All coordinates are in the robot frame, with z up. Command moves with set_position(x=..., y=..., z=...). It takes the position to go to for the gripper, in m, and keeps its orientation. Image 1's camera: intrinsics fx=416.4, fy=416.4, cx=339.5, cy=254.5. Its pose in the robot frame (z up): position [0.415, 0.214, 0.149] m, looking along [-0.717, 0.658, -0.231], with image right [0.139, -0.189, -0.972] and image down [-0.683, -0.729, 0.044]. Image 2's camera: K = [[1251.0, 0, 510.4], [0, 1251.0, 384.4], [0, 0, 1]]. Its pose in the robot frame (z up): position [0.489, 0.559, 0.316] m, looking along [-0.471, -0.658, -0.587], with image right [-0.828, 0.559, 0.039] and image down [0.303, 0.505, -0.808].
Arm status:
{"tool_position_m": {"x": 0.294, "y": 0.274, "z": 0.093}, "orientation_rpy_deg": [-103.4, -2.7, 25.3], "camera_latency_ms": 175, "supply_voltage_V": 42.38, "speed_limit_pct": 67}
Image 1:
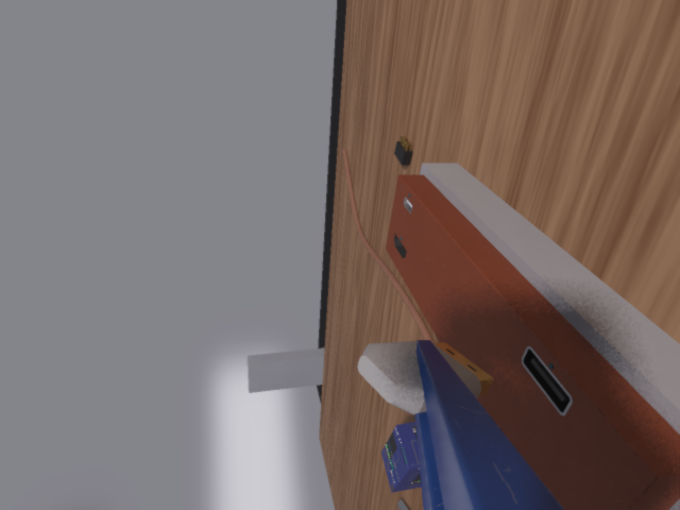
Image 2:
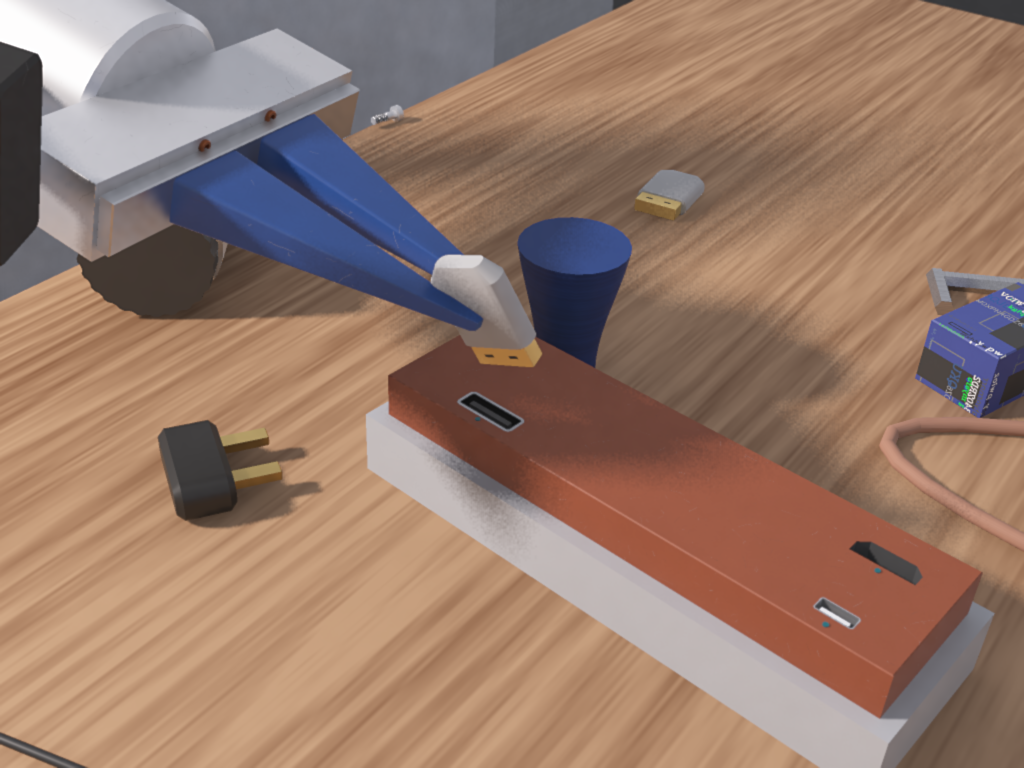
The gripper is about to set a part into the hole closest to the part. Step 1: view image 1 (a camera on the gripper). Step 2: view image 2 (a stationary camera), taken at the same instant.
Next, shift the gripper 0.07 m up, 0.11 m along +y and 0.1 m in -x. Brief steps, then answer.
Now at {"x": 0.294, "y": 0.274, "z": 0.093}
Move by {"x": -0.100, "y": 0.110, "z": 0.070}
x: 0.294 - 0.100 = 0.194
y: 0.274 + 0.110 = 0.384
z: 0.093 + 0.070 = 0.163
Answer: set_position(x=0.194, y=0.384, z=0.163)
